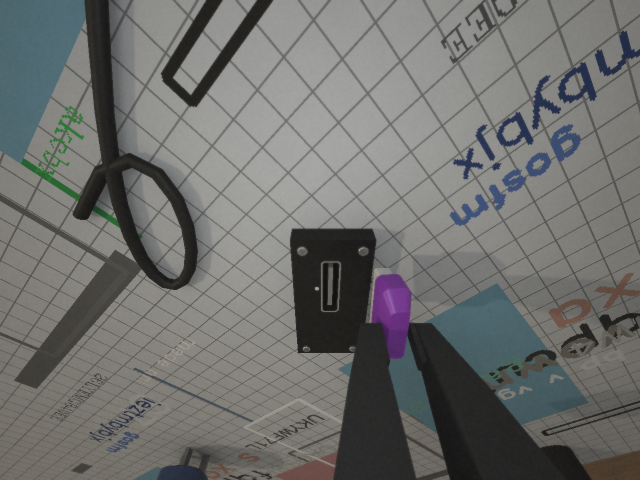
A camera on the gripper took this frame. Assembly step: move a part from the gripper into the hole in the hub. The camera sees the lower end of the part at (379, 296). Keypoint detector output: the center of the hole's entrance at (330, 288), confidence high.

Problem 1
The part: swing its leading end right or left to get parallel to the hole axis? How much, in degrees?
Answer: Right, 5.0°

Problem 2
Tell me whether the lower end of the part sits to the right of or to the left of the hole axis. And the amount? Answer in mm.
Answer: Right, 23.1 mm

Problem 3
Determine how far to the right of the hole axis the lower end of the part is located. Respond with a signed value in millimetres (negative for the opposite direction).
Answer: 23.1

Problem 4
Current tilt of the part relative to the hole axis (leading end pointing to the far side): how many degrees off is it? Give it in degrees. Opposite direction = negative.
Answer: 8.0

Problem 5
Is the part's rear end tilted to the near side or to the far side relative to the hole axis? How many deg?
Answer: Near side, 8.0°
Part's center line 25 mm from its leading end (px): (396, 333)
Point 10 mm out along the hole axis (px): (331, 302)
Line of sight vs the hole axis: 42.2°
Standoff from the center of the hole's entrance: 6.1 mm
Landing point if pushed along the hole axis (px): (376, 287)
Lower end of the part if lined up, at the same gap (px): (330, 296)
